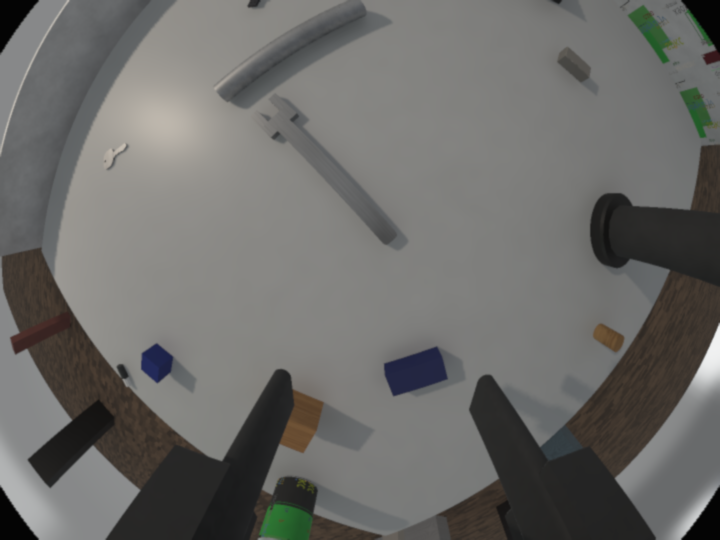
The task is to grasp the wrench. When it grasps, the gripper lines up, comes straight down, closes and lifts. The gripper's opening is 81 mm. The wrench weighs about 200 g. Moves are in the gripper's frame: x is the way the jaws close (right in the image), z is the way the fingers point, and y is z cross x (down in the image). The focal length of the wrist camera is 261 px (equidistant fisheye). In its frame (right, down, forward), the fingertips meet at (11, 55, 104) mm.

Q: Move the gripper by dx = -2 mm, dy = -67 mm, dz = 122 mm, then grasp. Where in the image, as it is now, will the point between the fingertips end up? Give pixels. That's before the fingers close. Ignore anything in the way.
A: (380, 226)

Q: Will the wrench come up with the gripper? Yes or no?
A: No

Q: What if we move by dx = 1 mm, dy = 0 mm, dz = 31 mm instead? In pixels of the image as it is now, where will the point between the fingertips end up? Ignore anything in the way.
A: (385, 360)

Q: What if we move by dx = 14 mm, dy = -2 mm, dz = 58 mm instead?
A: (403, 336)
